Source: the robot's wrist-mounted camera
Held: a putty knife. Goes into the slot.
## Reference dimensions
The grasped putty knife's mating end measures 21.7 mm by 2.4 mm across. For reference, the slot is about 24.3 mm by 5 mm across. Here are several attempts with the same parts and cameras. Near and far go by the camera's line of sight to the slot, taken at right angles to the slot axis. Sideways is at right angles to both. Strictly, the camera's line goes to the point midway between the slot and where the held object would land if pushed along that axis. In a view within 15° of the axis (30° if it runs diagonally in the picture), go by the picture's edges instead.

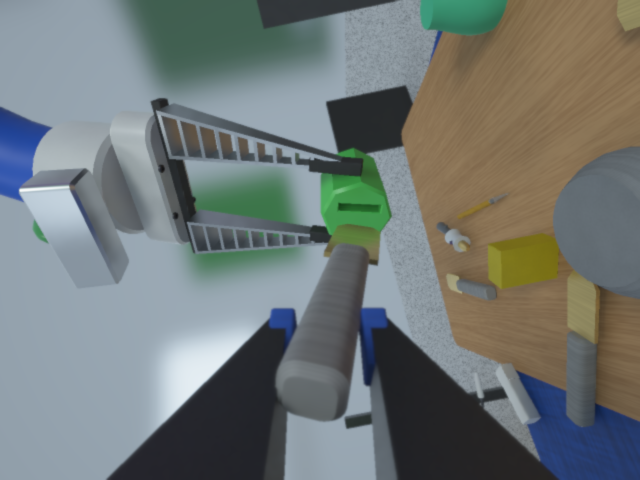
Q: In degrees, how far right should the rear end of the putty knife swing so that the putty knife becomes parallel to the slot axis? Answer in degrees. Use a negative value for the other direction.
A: 7

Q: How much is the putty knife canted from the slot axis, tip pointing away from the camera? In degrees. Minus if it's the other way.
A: 19

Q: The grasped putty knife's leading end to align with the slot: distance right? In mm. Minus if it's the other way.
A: 2

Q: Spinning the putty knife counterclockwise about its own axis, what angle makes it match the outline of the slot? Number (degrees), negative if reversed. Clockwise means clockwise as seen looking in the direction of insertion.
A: 1
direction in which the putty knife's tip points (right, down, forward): [0.20, -0.32, 0.93]
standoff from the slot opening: 20 mm

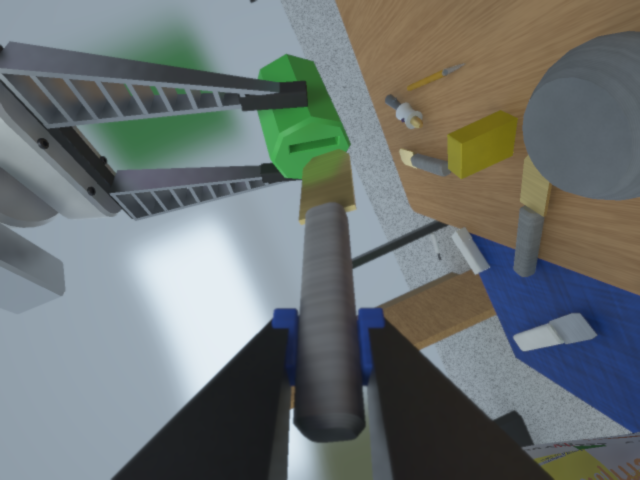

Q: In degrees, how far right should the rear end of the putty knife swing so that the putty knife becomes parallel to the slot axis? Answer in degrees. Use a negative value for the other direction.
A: 11

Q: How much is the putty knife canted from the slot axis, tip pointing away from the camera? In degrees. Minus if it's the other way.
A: 19

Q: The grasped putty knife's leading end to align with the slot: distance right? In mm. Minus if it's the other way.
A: -4

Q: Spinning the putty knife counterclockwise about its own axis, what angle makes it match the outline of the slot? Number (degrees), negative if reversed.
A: -19
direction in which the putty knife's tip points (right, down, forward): [0.01, -0.69, 0.72]
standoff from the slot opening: 10 mm

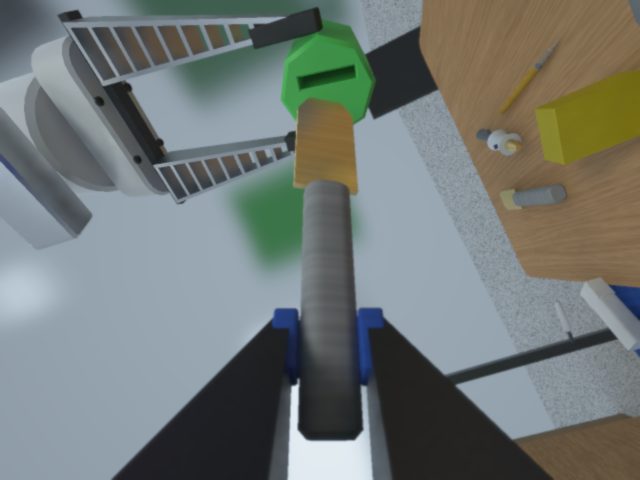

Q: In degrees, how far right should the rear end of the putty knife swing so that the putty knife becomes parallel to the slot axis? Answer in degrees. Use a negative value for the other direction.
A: -1

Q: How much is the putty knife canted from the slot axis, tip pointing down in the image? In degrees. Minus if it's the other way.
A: -21

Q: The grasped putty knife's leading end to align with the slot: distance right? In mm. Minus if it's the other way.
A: 1

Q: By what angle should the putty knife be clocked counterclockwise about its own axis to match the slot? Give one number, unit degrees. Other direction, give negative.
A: 24
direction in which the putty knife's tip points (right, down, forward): [0.00, -0.87, 0.49]

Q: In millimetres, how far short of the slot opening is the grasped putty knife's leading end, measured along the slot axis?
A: Unclear when looking along the axis: probably 2 to 18 mm. A look from the side would settle it.

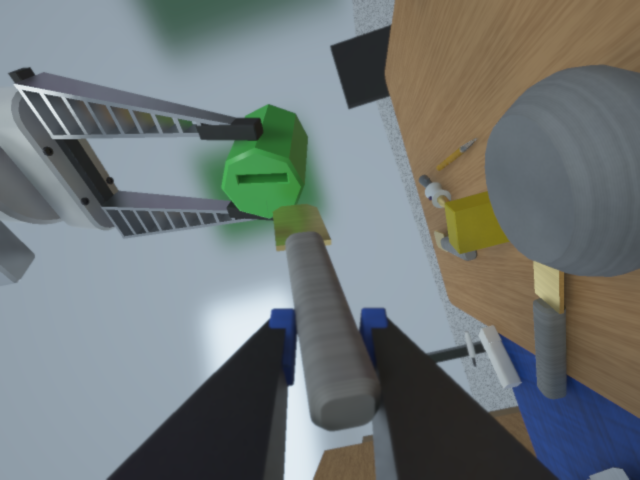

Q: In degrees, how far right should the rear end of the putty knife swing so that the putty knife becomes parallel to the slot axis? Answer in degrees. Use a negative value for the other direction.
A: -6

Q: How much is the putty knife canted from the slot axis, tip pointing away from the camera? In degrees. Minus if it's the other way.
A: 19

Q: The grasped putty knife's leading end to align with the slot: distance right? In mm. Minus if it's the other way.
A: -17

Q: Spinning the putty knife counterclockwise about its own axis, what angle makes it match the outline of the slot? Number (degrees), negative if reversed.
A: 1
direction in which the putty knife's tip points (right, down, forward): [-0.16, -0.44, 0.88]
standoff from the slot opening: 3 mm

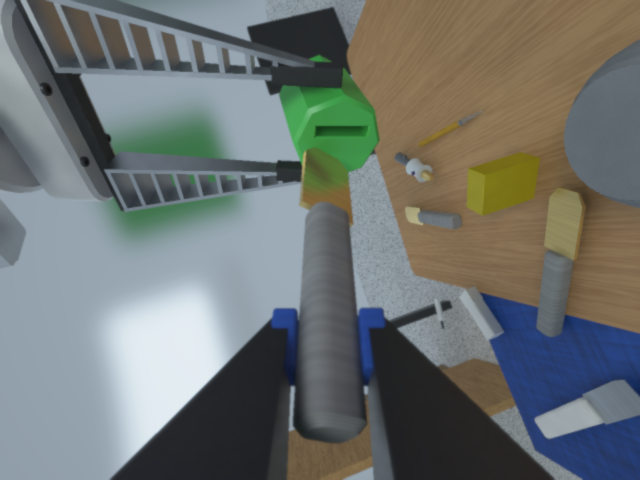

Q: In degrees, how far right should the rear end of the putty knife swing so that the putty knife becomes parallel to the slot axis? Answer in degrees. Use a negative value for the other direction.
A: 10

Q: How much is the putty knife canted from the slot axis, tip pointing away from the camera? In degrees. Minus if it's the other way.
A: 7

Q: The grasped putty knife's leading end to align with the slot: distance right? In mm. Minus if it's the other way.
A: 11

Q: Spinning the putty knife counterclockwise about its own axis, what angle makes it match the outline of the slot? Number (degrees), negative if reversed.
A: 24
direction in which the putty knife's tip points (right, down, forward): [0.01, -0.69, 0.72]
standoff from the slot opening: 2 mm

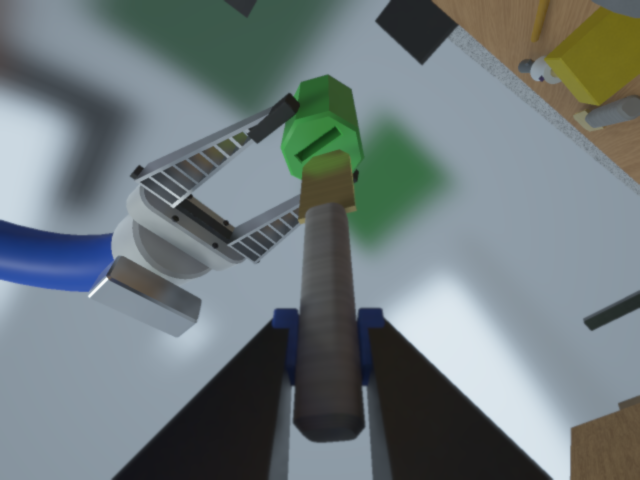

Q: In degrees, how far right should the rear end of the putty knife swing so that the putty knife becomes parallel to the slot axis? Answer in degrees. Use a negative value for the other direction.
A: 0

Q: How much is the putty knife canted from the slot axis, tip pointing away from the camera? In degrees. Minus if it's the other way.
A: 0

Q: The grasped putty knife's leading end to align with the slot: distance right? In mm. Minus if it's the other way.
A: -4

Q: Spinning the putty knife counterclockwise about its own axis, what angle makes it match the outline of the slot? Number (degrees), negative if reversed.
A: 20
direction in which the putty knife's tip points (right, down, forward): [0.01, -0.69, 0.72]
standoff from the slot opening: 8 mm

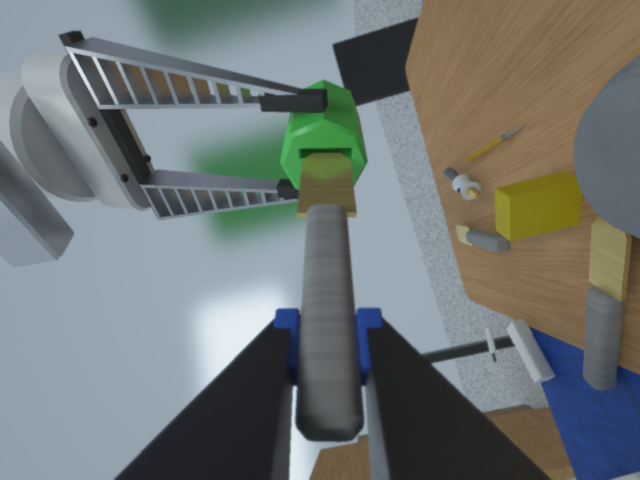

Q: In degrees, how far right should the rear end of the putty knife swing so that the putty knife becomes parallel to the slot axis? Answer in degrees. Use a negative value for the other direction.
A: 0

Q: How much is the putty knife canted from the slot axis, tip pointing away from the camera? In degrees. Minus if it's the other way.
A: 0

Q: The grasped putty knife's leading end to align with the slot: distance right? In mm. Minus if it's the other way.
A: 0

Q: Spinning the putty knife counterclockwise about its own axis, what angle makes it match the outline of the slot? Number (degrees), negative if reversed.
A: 0
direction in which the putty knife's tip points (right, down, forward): [0.01, -0.69, 0.72]
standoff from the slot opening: 0 mm

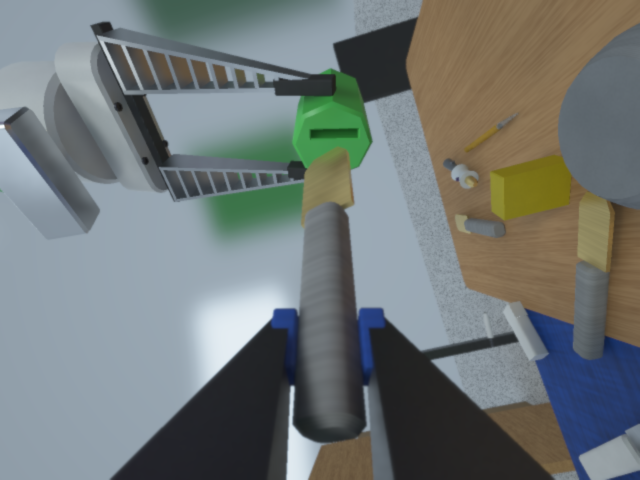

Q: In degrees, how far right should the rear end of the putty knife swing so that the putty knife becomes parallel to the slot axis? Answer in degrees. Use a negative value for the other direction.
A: 0

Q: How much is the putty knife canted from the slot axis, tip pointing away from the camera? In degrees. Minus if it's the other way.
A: 0

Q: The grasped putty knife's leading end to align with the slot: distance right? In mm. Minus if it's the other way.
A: 4

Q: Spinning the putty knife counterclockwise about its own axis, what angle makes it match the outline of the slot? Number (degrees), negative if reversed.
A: -31
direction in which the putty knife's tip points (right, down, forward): [0.01, -0.69, 0.72]
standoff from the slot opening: 20 mm
